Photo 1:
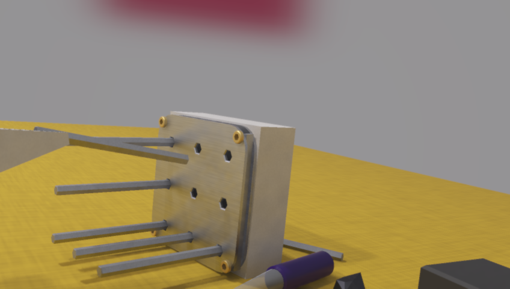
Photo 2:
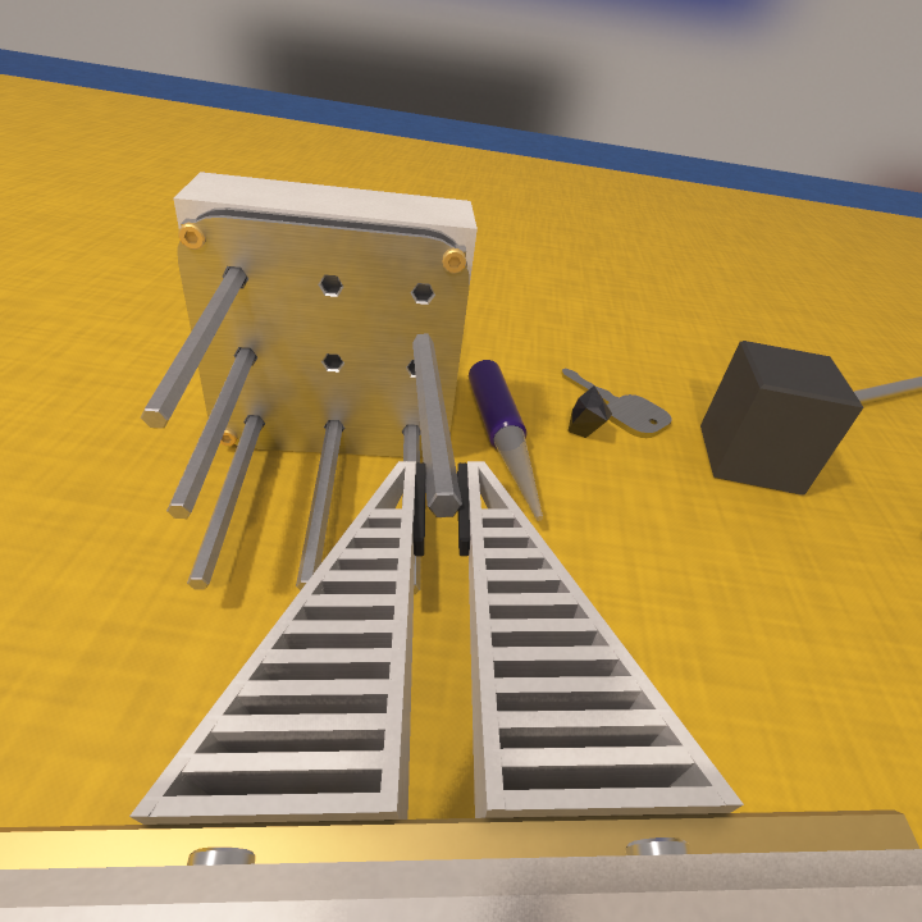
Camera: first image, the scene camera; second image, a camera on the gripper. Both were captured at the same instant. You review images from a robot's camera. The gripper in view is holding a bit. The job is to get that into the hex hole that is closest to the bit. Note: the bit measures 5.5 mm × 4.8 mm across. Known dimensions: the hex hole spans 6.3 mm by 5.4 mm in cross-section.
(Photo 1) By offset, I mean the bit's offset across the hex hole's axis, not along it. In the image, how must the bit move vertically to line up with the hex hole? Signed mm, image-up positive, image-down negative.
+2 mm
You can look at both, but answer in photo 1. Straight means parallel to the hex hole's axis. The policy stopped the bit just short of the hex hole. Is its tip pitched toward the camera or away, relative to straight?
Its tip is pitched away from the camera.
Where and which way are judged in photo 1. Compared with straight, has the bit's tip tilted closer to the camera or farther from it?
Farther from the camera.
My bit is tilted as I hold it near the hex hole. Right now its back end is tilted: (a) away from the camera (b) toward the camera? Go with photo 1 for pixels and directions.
b
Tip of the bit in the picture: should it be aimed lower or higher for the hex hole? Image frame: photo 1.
higher
